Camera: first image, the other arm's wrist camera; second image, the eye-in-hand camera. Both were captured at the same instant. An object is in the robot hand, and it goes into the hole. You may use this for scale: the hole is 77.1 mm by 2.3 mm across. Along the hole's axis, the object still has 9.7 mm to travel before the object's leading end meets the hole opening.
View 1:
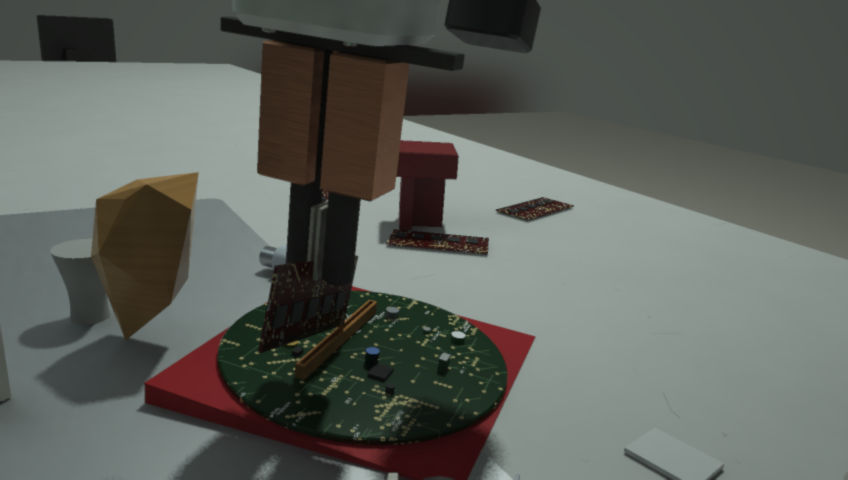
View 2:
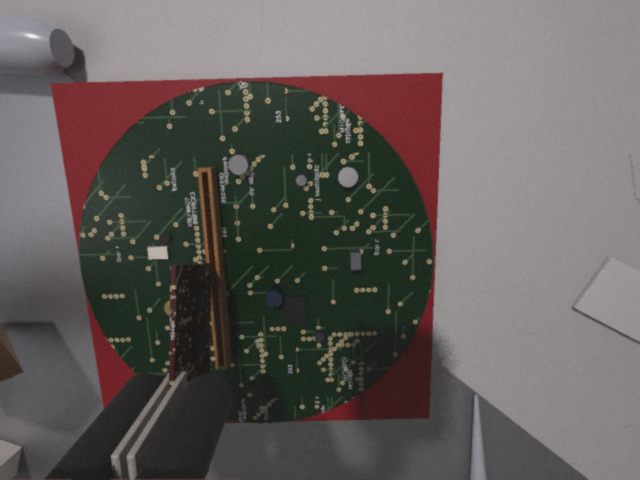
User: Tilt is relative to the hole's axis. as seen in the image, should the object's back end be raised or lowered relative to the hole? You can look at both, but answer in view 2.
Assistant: it should be lowered.

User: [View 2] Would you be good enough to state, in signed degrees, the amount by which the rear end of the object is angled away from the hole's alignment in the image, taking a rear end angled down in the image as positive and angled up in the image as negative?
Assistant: -15°

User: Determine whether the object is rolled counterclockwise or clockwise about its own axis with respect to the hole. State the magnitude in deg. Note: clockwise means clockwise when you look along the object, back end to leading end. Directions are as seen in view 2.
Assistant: Clockwise, 1°

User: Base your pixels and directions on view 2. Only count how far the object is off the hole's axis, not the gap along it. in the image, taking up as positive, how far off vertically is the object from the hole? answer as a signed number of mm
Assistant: -32.4 mm

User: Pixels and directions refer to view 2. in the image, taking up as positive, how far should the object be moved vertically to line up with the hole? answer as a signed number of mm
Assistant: +32.4 mm
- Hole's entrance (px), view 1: (340, 329)
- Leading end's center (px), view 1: (305, 337)
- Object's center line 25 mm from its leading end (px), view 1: (316, 283)
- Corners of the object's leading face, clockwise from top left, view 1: (259, 351), (339, 324), (342, 325), (263, 352)
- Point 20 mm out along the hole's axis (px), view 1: (344, 292)
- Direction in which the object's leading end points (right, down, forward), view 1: [-0.21, 0.97, 0.10]
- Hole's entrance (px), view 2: (213, 274)
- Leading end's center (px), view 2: (208, 365)
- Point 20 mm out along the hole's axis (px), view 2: (197, 292)
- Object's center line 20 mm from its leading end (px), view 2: (190, 383)
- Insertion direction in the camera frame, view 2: [0.00, -0.21, 0.98]
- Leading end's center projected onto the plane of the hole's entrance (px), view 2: (215, 352)
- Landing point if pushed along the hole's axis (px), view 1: (304, 356)
